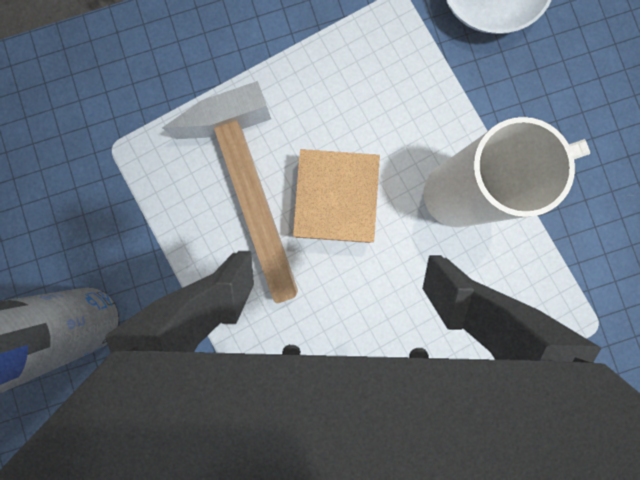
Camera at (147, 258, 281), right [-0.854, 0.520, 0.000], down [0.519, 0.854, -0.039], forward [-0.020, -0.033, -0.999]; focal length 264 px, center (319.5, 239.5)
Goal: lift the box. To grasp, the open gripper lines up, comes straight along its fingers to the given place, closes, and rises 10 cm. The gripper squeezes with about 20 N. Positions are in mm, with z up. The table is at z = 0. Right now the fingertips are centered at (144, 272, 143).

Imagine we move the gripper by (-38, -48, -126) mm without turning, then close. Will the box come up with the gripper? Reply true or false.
true

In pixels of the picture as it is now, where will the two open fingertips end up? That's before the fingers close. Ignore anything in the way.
(293, 198) and (381, 200)
